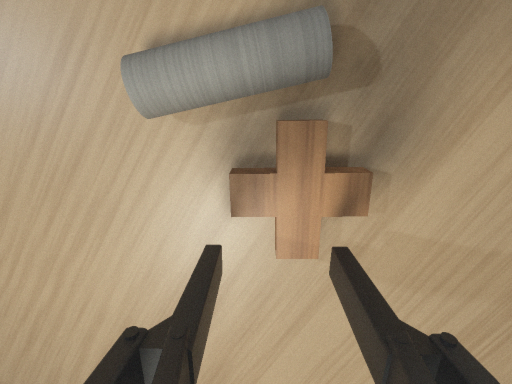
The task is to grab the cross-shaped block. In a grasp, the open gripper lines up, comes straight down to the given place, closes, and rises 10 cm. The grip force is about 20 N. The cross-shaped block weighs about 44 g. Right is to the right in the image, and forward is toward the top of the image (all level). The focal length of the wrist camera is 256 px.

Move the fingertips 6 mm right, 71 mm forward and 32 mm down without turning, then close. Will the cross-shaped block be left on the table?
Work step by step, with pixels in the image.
Open fingertips: (234, 127) and (336, 128)
Their height above the table: 11 mm
Way in: clear.
The fingers overlap it by 6 mm from their tips.
Width at the pads: 29 mm
Once gripped, the pads press on it head-on.
Weight: about 44 g
Center of mass: (298, 191), 40 mm horizontally from the middle of where it's gripped
The pads can hold that.
Answer: No
